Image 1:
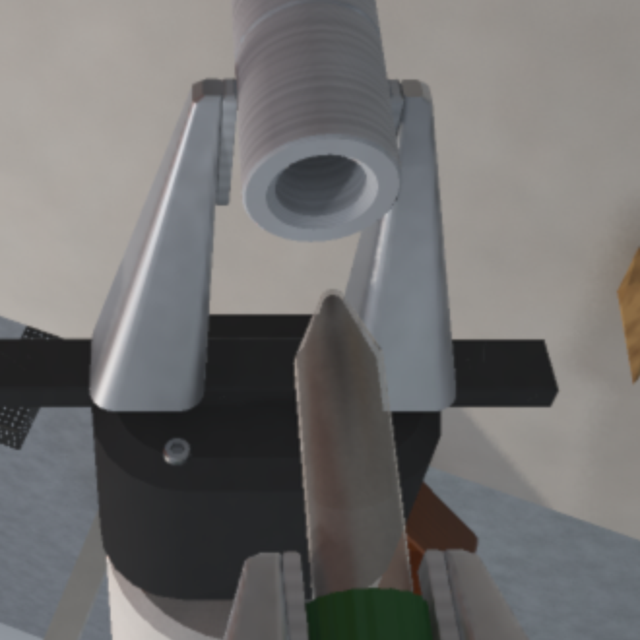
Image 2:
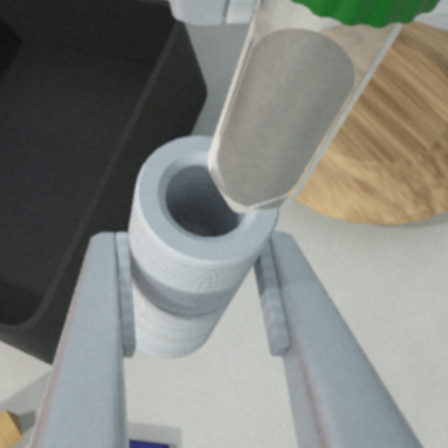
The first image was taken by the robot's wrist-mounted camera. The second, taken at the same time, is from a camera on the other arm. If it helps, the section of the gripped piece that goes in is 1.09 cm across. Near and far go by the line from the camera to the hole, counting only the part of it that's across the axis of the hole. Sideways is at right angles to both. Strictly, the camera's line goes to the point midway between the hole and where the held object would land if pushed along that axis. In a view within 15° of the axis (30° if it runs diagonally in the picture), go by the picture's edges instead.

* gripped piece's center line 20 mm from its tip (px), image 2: (279, 115)
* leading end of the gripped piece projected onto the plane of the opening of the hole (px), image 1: (324, 226)
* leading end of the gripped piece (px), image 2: (239, 202)
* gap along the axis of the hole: 11 mm
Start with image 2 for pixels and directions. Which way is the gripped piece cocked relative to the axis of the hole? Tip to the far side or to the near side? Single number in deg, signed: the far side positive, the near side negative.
0.0
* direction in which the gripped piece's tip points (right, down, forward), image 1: [0.00, -0.88, 0.48]
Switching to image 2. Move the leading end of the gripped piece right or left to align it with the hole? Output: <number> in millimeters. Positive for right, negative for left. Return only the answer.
-4
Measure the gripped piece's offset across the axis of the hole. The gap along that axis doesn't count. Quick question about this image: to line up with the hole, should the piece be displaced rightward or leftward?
It should be displaced leftward.
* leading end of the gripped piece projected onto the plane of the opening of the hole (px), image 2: (223, 238)
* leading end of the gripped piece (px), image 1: (331, 295)
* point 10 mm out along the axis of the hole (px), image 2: (220, 161)
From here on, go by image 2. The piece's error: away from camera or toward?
Toward the camera.
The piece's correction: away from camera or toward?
Away from the camera.
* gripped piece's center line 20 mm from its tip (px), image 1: (346, 433)
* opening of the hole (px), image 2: (207, 195)
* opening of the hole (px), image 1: (321, 193)
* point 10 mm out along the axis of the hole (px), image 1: (328, 256)
